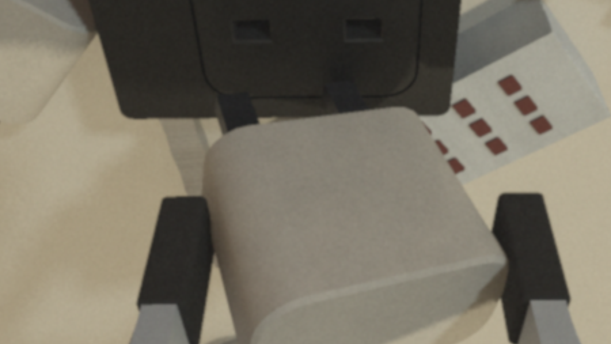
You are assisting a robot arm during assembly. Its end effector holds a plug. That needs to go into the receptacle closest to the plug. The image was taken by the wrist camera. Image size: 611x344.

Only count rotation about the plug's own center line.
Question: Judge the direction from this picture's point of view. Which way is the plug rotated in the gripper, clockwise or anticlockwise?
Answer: Clockwise
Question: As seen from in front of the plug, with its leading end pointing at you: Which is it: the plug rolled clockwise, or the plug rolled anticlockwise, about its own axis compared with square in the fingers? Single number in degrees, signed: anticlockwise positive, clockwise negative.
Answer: +10
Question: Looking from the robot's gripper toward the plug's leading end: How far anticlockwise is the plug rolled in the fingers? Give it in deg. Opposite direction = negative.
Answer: -10
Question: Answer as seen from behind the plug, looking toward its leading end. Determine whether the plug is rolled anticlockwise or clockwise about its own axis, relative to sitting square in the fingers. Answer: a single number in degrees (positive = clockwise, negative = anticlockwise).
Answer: +10
